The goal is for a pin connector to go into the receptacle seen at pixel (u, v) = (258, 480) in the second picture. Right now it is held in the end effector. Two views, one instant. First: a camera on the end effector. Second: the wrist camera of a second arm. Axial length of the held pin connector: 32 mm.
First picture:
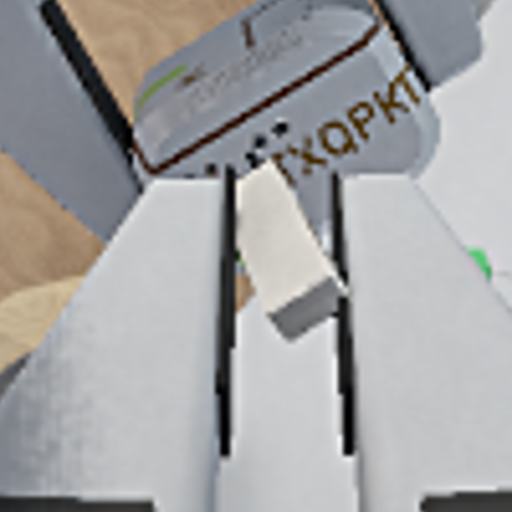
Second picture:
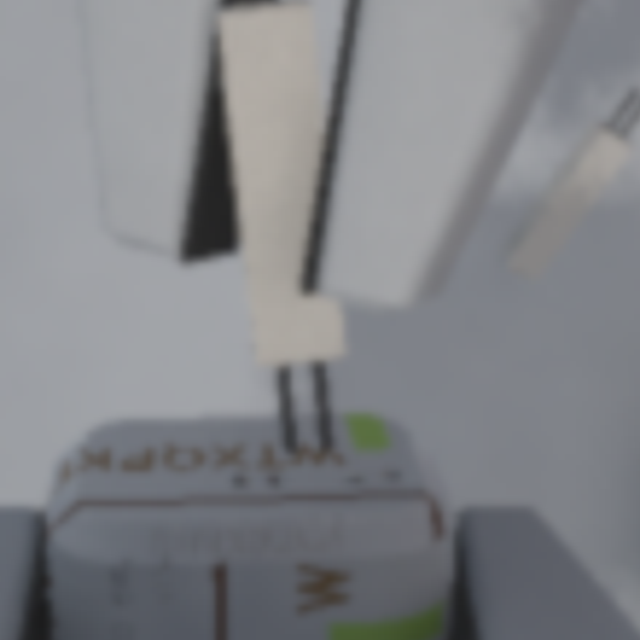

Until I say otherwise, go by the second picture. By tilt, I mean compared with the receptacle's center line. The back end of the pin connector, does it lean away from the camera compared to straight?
Yes
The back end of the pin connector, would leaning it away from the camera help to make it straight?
No
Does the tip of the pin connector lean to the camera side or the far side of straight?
It leans to the camera side, by 2°.
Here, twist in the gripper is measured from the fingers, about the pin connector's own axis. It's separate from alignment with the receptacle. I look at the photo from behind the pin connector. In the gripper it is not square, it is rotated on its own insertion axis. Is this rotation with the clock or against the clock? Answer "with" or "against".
against
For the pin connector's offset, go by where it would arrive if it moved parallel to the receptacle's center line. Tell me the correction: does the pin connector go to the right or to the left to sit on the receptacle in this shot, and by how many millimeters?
To the left, 4 millimeters
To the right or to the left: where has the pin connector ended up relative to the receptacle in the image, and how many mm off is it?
To the right, 4 mm
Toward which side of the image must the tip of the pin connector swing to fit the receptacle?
Left
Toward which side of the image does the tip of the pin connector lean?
Right
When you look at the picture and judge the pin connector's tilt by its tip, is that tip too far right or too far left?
The tip is too far right.
